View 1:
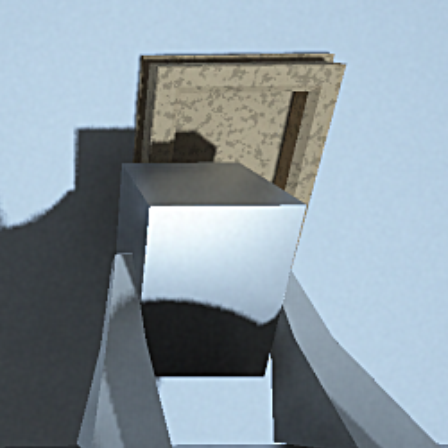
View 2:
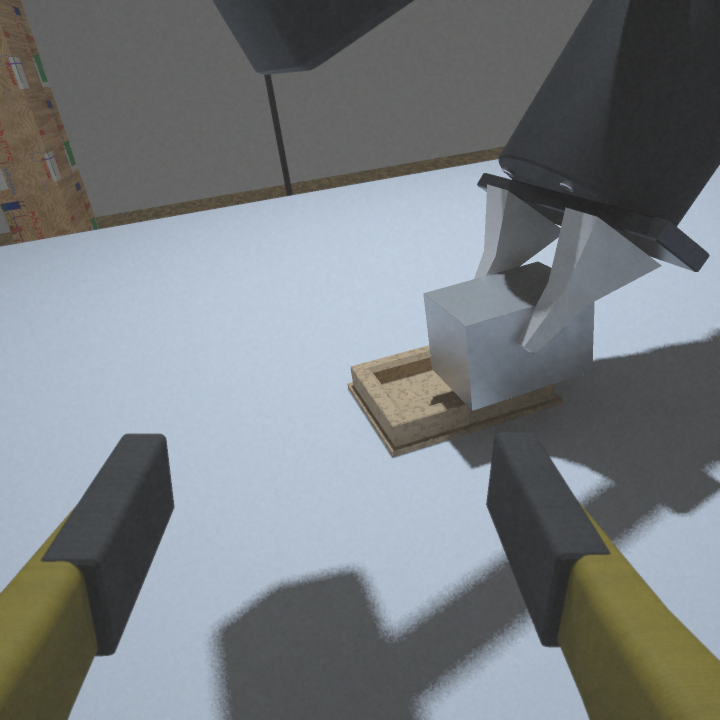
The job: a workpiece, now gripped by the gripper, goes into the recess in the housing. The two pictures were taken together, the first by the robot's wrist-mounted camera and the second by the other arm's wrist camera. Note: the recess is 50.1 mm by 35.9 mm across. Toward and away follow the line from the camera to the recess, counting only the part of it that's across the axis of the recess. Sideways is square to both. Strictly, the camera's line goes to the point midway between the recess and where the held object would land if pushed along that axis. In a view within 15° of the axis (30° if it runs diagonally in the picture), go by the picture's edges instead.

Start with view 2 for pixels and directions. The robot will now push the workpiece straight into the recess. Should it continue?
No. Shift the workpiece 23.5 mm left and 7.4 mm away from the camera. Then guide it straight in.
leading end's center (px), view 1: (171,236)
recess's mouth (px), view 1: (231,178)
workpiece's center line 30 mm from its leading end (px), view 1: (208,293)
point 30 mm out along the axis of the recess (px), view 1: (288,223)
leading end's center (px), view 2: (508,370)
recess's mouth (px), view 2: (446,371)
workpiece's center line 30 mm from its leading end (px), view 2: (505,296)
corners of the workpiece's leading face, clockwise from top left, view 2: (432,369), (539,336), (592,371), (472,410)
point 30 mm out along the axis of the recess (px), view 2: (441,301)
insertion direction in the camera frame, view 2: [0.13, 0.88, 0.46]
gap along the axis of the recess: 3.4 mm
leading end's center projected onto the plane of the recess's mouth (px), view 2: (508,378)
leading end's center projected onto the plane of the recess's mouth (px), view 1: (168,231)
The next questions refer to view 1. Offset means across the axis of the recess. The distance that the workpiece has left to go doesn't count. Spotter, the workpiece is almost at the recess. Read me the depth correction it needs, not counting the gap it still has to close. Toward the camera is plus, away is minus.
+1.1 mm
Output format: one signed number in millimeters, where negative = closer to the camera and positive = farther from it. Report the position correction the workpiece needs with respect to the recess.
-1.1
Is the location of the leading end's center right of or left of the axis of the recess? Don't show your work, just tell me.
left
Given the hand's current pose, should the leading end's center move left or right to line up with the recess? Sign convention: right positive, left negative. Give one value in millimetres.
+24.6
